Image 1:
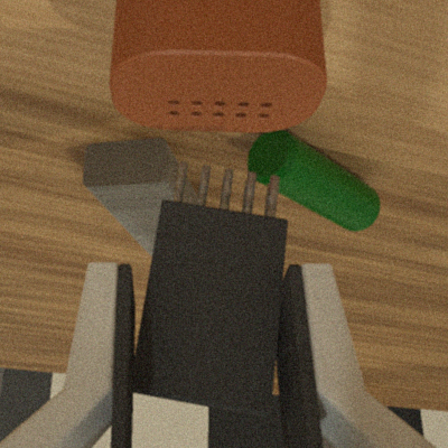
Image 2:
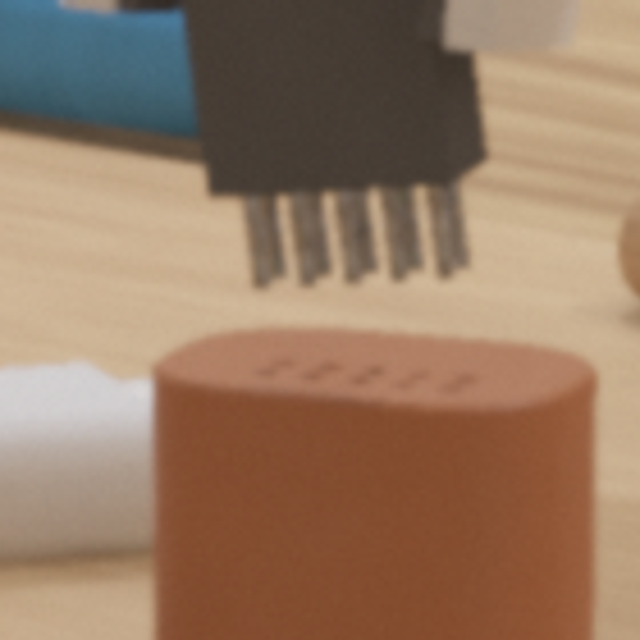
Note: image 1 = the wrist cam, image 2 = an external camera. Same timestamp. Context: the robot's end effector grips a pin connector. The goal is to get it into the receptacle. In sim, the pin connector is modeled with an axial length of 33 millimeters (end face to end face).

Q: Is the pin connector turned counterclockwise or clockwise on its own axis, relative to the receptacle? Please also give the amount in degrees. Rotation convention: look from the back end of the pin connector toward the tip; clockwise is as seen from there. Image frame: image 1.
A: 0 degrees

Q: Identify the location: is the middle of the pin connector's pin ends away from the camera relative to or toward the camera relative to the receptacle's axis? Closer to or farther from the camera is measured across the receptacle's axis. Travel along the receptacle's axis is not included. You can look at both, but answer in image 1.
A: Away

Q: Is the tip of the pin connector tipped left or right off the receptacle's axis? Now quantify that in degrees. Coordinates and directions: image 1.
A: Right, 8 degrees

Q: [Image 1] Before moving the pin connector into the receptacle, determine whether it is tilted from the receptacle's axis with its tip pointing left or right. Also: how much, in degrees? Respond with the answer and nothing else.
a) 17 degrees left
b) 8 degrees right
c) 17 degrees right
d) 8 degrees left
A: b

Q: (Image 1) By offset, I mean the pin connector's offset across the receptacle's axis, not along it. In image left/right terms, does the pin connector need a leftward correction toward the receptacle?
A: Yes

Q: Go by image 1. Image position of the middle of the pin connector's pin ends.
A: (228, 174)

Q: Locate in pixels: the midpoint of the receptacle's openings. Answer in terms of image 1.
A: (219, 110)

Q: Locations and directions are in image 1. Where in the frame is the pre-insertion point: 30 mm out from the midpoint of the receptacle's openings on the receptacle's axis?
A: (219, 308)

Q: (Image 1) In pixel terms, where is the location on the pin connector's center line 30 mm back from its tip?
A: (201, 378)

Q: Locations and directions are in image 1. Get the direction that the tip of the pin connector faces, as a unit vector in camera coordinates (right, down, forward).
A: [0.17, -0.89, 0.43]

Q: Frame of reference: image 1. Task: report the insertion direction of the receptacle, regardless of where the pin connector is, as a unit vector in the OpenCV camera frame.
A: [0.04, -0.88, 0.47]

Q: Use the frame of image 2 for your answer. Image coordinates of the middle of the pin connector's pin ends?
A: (362, 278)

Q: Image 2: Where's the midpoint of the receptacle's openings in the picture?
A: (365, 375)

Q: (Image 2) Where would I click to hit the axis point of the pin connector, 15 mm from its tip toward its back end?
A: (333, 69)

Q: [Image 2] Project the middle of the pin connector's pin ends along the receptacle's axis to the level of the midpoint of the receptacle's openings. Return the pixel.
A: (362, 392)

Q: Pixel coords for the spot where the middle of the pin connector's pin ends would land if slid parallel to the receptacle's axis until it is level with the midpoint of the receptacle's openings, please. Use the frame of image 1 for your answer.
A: (227, 126)

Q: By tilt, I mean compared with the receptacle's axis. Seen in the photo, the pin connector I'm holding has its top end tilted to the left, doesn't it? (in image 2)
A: Yes

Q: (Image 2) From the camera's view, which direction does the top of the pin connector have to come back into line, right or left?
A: Right
